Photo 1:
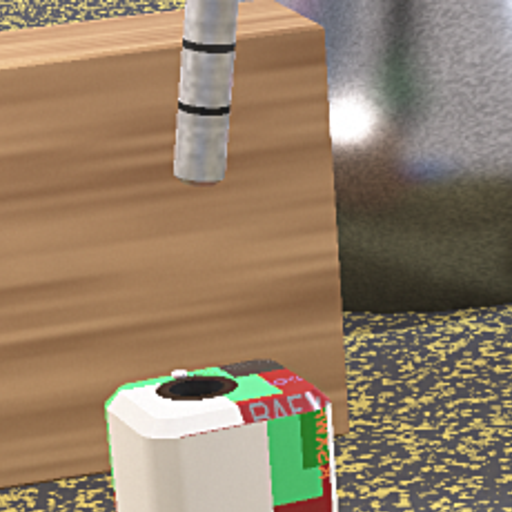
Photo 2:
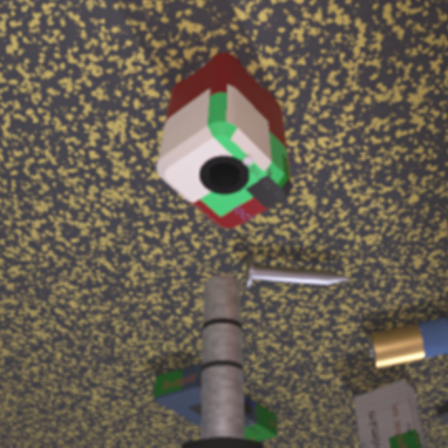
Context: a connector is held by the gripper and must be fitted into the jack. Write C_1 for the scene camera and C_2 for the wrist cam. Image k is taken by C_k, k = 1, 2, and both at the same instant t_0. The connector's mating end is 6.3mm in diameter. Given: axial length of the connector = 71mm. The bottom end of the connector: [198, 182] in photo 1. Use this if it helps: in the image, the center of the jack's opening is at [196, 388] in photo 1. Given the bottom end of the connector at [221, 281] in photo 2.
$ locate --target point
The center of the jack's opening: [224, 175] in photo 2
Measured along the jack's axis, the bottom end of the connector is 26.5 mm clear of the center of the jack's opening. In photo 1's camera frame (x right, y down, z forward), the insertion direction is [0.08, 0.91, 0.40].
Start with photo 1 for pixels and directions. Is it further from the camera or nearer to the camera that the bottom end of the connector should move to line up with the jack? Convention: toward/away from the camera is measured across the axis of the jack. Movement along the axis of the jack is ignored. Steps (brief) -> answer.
Photo 1: tip at [198, 182], jack at [196, 388]
Photo 2: tip at [221, 281], jack at [224, 175]
Let g be the gap along the axis, d the offset away from photo 1's camera, and s the offset to the right in photo 1
s ≈ 2.4 mm
In photo 1 it looks 25.0 mm out along the axis: 0.96 g + 0.3 d = 25.0
In photo 2 it looks 0.1 mm across the axis (right is positive): 0.93 d + 0.37 s = 0.1
Solving: g = 26.3 mm, d = -0.8 mm
Answer: further
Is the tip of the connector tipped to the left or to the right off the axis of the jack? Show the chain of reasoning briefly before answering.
Tip at [198, 182]
20 mm back along its center line: [210, 18]
If it were straight, that would be at [184, 17]
The difference has a component of 25.9 px to the right
At about 8.35 px/mm, that's 25.9 / 8.35 = 3.1 mm
Its tail end leans asin(3.1 / 20) = 9° that way, so its tip points to the left
Answer: left
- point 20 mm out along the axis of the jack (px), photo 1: [183, 233]
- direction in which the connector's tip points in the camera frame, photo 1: [-0.08, 0.91, 0.42]
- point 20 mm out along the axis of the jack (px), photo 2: [222, 244]
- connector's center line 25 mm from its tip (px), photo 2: [222, 417]
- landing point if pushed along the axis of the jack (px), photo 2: [224, 184]
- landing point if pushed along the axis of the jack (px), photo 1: [215, 388]
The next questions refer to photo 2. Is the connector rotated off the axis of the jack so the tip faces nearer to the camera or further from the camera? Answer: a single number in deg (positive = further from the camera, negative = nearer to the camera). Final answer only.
-9
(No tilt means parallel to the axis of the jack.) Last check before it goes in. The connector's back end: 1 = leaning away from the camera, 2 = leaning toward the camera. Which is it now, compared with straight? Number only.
1
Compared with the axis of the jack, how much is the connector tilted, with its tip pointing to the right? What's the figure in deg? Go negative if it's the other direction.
-2
